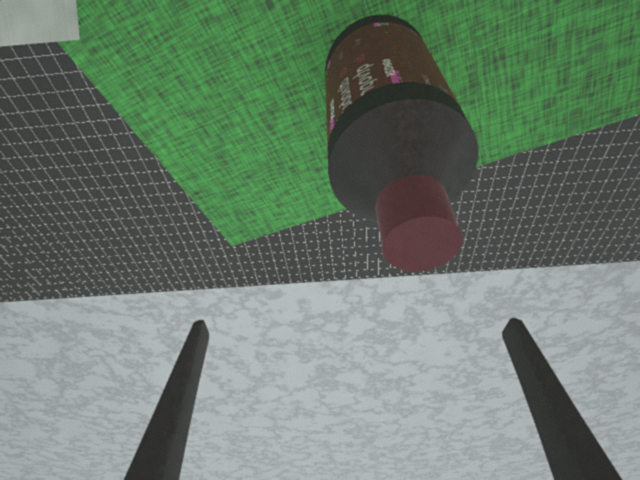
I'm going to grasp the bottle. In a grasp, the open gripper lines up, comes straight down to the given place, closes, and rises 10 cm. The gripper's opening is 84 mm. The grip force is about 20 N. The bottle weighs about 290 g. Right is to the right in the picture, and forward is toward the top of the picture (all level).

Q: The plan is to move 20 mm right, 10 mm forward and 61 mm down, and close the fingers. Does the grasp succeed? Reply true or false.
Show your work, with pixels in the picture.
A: Open fingertips: (287, 171) and (511, 170)
Their height above the table: 129 mm
Way in: clear.
The fingers overlap it by 25 mm from their tips.
They meet a corner or a slope.
That's too steep for friction to hold.
Answer: false

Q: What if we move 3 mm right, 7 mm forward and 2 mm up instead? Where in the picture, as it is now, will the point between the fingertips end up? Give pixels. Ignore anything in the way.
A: (368, 318)

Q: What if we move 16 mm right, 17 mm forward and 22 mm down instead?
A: (408, 230)

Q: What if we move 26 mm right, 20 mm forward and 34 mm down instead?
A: (436, 194)

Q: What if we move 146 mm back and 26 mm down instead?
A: (336, 422)
